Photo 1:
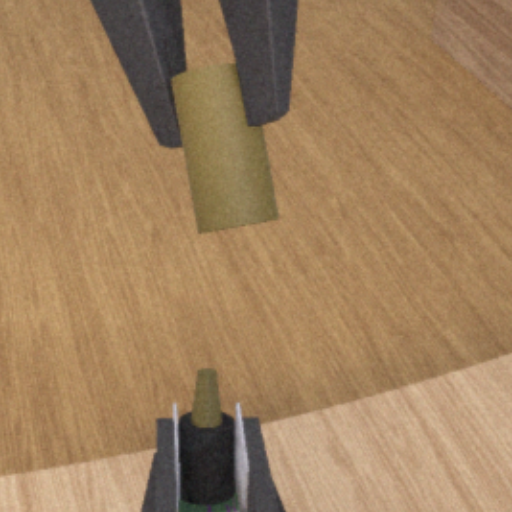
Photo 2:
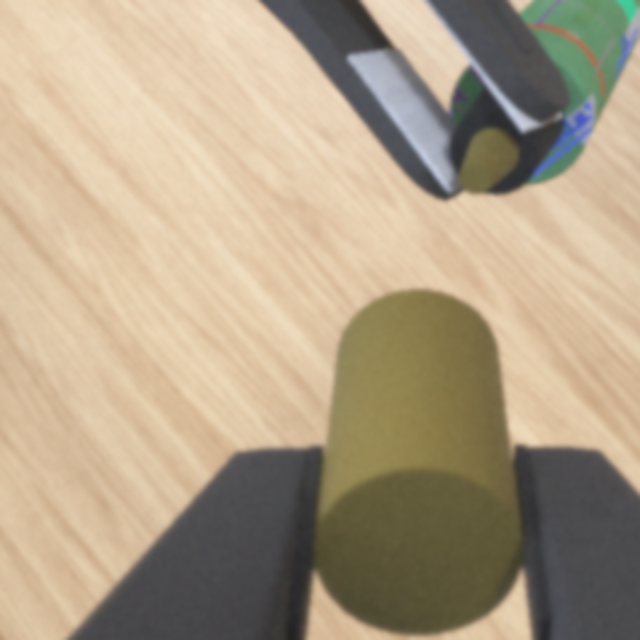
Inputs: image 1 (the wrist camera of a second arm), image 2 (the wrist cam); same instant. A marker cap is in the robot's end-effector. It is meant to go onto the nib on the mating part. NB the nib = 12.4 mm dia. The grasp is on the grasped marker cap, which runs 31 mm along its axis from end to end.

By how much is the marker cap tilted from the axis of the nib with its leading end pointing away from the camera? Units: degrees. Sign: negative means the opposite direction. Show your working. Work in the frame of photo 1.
If it were straight, the marker cap would be seen about 79° from end-on
It's seen about 90° from end-on
Its tail end leans 90 - 79 = 11° farther from the camera, so its leading end points closer to the camera
So: -11

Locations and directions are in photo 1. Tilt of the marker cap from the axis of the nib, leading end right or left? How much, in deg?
right, 11 deg

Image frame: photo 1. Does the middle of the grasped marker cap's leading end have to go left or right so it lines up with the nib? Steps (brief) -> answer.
Leading end at (238, 226), nib at (207, 371)
Gap along the axis ≈ 27.1 mm
Pushed straight on, it lands at (236, 357)
Its miss has a component of 28.7 px right
Scale that way ≈ 5.08 px/mm
Offset = 28.7 / 5.08 = 5.6 mm
So: left

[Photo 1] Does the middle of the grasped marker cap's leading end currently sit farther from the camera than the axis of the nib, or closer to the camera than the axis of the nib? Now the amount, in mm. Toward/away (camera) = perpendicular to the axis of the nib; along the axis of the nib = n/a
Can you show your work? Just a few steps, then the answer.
Photo 1: leading end at (238, 226), nib at (207, 371)
Photo 2: leading end at (418, 360), nib at (474, 179)
Let g be the gap along the axis, d the offset away from photo 1's camera, and s the offset to the right in photo 1
s ≈ 5.6 mm
In photo 1 it looks 28.1 mm out along the axis: 0.93 g + 0.37 d - 0.01 s = 28.1
In photo 2 it looks 5.8 mm across the axis (right is positive): 0.95 d - 0.32 s = 5.8
Solving: g = 27.1 mm, d = 8.0 mm
So: farther, 8.0 mm
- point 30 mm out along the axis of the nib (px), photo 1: (209, 219)
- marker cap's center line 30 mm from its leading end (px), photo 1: (211, 77)
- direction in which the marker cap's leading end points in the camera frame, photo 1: [0.17, 0.98, -0.14]
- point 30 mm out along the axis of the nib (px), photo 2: (403, 280)
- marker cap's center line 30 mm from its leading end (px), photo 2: (418, 549)
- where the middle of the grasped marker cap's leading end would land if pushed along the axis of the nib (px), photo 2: (478, 259)

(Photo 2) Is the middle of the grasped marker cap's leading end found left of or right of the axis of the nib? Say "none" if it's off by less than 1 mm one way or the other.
none
